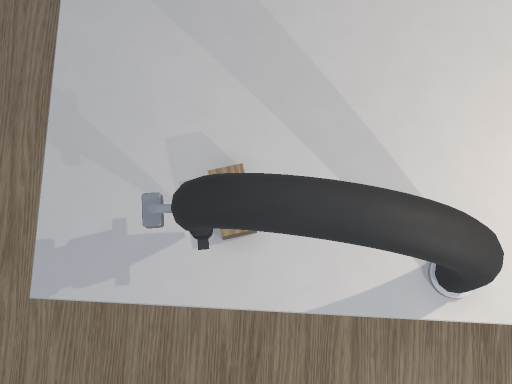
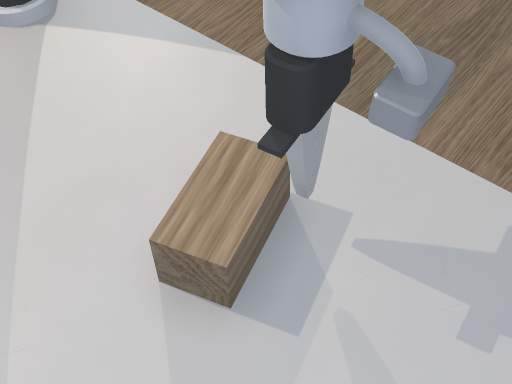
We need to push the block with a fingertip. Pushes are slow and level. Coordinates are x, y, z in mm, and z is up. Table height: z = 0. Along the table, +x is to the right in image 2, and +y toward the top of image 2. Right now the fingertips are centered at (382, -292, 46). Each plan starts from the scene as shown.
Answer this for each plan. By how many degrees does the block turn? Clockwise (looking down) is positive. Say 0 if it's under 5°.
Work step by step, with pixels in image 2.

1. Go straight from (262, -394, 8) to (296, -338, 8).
Center of mass: (225, 216)
Path: (145, 335) to (196, 270)
The line of the push goes through the center of mass.
That leaves almost no lever to turn it.
Answer: 0

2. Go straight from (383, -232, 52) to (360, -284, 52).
Center of mass: (225, 216)
Path: (302, 133) to (276, 181)
Looking along the push, its line passes 31 mm left of the center of mass.
Pushing on the left turns it clockwise.
Answer: 13

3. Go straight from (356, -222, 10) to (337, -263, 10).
Center of mass: (225, 216)
Path: (270, 159) to (249, 194)
Looking along the push, its line passes 1 mm left of the center of mass.
That leaves almost no lever to turn it.
Answer: 0

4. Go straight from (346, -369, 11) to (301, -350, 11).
Center of mass: (225, 216)
Path: (259, 303) to (201, 282)
Looking along the push, its line passes 53 mm left of the center of mass.
Pushing on the left turns it clockwise.
Answer: 24

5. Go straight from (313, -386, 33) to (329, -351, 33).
Center of mass: (225, 216)
Path: (213, 308) to (235, 267)
Looking along the push, its line passes 30 mm right of the center of mass.
Pushing on the right turns it counterclockwise.
Answer: -9

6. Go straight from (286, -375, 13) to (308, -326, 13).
Center of mass: (225, 216)
Path: (179, 309) to (211, 254)
The line of the push goes through the center of mass.
That leaves almost no lever to turn it.
Answer: 0
